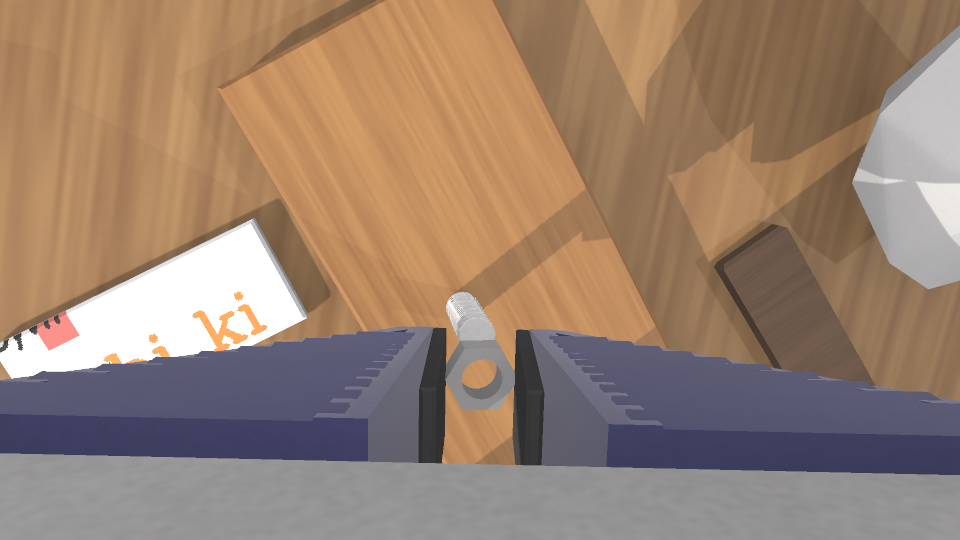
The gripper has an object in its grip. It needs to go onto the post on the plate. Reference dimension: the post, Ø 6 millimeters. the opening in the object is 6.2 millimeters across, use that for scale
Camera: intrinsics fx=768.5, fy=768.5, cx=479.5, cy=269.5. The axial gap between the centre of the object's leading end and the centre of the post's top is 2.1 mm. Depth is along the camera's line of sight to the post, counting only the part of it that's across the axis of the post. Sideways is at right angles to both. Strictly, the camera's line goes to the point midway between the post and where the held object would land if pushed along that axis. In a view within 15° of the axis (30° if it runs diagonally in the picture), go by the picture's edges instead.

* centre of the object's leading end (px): [477, 369]
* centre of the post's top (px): [477, 335]
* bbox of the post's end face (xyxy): [458, 317, 495, 352]
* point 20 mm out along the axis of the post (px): [497, 374]
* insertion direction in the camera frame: [-0.14, -0.18, 0.97]
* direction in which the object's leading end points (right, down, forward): [-0.15, -0.17, 0.97]
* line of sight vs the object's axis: 19°
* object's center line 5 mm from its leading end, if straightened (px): [481, 379]
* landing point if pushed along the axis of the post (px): [475, 365]
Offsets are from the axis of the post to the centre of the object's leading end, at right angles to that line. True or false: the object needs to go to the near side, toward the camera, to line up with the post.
True
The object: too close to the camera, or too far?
Too far
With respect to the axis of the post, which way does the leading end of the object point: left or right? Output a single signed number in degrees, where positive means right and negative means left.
-1
